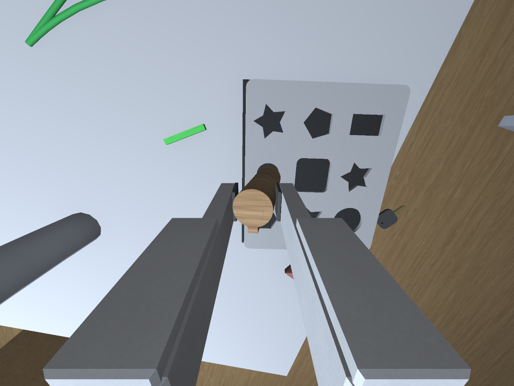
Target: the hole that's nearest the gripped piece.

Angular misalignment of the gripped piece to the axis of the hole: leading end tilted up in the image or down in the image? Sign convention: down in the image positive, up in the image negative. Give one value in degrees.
0

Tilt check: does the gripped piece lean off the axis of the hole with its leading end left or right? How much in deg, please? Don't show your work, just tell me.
10° right

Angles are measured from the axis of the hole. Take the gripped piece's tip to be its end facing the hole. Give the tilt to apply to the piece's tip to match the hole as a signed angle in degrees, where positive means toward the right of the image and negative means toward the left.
-10°

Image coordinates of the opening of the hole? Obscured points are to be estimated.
(267, 174)

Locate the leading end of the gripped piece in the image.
(268, 177)

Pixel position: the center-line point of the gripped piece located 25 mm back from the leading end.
(266, 183)

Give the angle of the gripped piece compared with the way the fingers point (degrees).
11

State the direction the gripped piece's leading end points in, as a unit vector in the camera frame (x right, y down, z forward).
[0.17, -0.29, 0.94]

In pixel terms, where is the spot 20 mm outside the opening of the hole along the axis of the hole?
(269, 178)

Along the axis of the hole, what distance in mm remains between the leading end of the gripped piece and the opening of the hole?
Hard to tell when looking along the axis: about 3 to 27 mm. A side view would settle it.

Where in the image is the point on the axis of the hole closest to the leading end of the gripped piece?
(268, 177)

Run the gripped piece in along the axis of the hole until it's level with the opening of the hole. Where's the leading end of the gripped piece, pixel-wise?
(267, 174)
